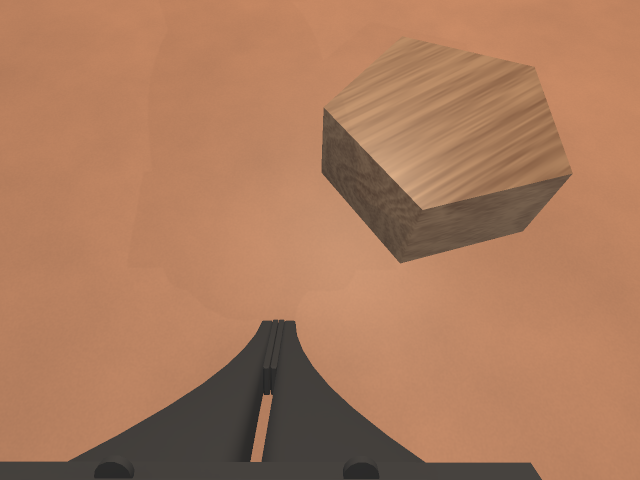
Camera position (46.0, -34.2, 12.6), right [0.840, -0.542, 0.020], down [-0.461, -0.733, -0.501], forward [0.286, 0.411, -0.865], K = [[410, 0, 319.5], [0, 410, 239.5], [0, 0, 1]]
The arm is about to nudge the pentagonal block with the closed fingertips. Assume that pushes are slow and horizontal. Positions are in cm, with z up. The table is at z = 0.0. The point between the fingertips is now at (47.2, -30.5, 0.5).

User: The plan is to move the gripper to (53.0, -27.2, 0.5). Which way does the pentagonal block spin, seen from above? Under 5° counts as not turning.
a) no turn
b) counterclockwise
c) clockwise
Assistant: c

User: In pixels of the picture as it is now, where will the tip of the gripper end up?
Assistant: (367, 178)

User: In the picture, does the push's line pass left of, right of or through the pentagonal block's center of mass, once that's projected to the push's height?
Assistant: Left of it
